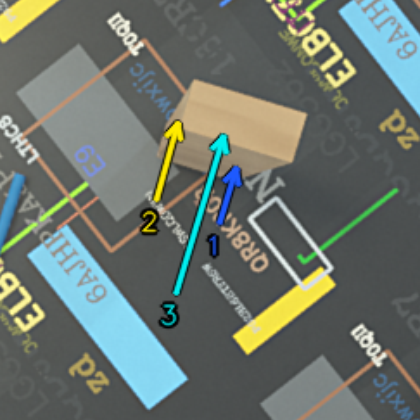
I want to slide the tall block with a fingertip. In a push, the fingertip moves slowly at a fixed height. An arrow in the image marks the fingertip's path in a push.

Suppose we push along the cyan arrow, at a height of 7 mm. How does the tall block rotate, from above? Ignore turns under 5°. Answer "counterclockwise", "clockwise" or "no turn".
counterclockwise
